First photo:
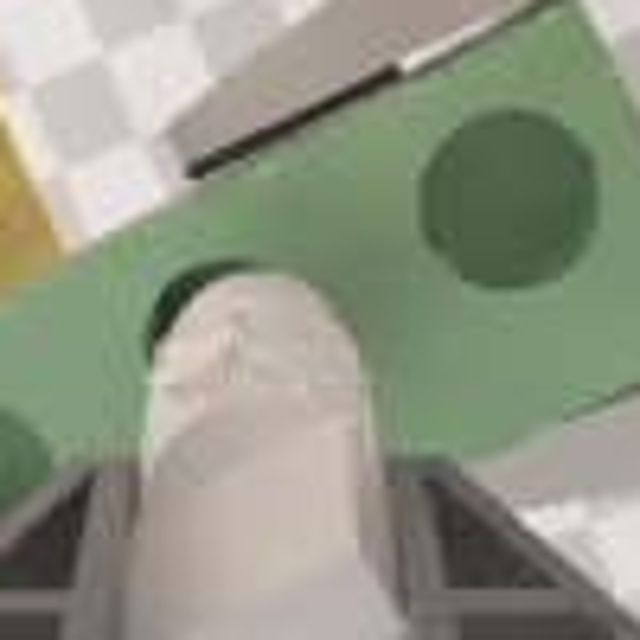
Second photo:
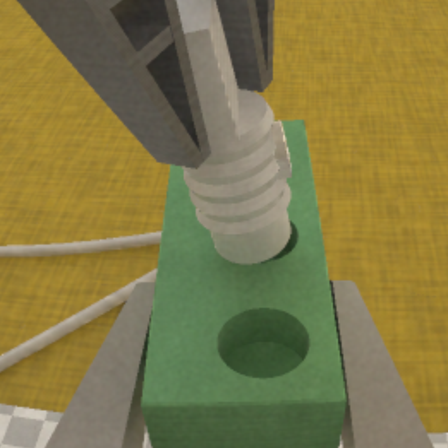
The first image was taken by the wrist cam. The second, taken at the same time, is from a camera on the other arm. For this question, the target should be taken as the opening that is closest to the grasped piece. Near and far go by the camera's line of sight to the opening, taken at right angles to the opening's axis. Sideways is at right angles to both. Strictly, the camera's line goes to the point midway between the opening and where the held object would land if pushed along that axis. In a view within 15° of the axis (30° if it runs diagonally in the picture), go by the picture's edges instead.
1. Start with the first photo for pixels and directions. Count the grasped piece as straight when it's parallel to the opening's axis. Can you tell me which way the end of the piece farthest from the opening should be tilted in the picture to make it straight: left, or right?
Left
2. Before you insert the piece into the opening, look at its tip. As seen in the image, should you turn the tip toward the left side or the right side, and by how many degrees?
The right side, 8.4 degrees
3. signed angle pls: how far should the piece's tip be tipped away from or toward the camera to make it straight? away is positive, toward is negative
+6.0°
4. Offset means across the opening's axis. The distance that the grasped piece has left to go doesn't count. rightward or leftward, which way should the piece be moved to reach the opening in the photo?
leftward
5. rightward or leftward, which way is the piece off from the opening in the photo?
rightward
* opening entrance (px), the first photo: (232, 346)
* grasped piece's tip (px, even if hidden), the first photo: (258, 350)
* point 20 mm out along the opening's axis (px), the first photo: (200, 416)
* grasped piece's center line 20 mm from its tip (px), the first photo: (259, 463)
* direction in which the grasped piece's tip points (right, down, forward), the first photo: [0.00, -0.41, 0.91]
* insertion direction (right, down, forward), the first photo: [0.10, -0.26, 0.96]
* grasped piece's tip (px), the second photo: (253, 237)
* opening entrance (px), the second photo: (258, 235)
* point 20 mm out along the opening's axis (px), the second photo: (256, 142)
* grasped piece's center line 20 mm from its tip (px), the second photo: (227, 146)
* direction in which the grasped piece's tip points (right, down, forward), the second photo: [0.22, 0.81, 0.54]
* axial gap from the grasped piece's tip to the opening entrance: 1.3 mm
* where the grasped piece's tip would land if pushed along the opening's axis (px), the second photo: (253, 243)
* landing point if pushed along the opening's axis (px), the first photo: (260, 346)
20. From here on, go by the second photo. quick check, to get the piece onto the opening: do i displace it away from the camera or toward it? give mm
away from the camera, 2.0 mm
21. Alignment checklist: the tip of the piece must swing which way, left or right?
left
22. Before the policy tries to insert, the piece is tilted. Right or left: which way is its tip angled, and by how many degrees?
Right, 10.3 degrees
